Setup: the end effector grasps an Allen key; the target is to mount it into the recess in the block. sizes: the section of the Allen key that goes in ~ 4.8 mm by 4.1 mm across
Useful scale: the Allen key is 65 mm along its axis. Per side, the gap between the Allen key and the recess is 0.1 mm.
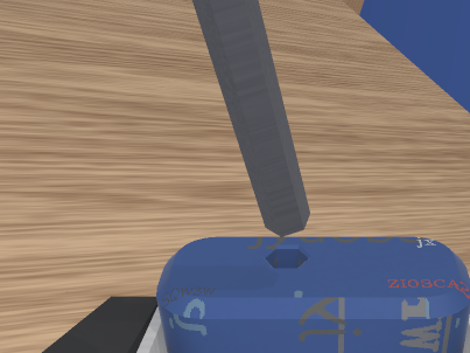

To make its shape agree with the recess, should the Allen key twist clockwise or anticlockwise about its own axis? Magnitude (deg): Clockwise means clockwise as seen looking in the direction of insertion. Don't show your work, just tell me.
Clockwise, 14°

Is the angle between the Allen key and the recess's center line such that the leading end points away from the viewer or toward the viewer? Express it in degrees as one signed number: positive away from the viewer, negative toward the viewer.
+12

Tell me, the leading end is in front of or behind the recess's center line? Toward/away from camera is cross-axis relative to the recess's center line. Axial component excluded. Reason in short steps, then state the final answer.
Leading end at [288, 222], recess at [286, 256]
Gap along the axis ≈ 7.8 mm
Pushed straight in, it lands at [290, 286]
Its miss has a component of 30.8 px toward the viewer
Scale that way ≈ 4.86 px/mm
Offset = 30.8 / 4.86 = 6.3 mm
Answer: In front

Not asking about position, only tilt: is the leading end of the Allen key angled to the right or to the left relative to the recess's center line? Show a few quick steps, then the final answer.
Leading end at [288, 222]
20 mm back along its center line: [233, 27]
If it were straight, that would be at [280, 2]
The difference has a component of 46.8 px to the left
At about 12.63 px/mm, that's 46.8 / 12.63 = 3.7 mm
Its rear end leans asin(3.7 / 20) = 11° that way, so its leading end points to the right
Answer: Right
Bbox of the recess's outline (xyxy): [265, 246, 307, 266]
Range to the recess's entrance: 7.7 cm
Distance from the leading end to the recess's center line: 6.3 mm
